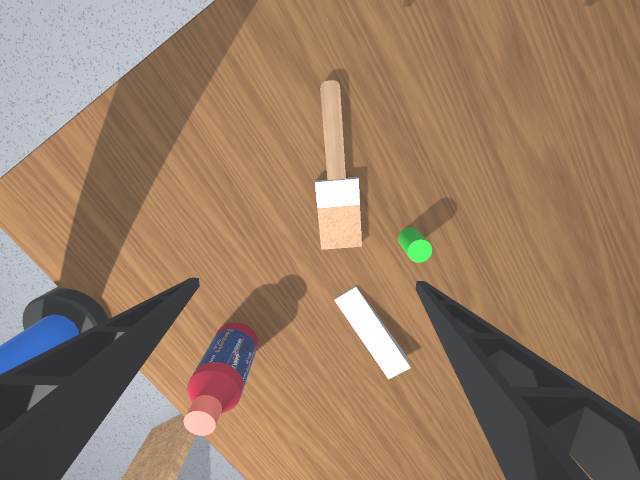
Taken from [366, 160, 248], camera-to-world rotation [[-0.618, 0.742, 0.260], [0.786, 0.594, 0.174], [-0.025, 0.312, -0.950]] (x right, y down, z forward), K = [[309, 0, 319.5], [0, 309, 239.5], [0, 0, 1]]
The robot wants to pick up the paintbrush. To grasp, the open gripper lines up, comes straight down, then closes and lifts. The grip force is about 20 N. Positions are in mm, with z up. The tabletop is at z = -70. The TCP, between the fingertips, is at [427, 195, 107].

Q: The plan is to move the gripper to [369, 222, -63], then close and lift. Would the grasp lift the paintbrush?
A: No.

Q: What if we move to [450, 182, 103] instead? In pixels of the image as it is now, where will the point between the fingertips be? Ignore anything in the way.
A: [261, 296]

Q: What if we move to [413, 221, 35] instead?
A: [353, 245]

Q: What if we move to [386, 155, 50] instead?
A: [302, 159]

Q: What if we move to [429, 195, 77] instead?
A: [308, 263]

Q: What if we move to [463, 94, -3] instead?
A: [191, 183]

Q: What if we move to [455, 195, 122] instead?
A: [270, 337]

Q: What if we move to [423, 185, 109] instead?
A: [295, 267]

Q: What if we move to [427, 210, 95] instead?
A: [330, 290]
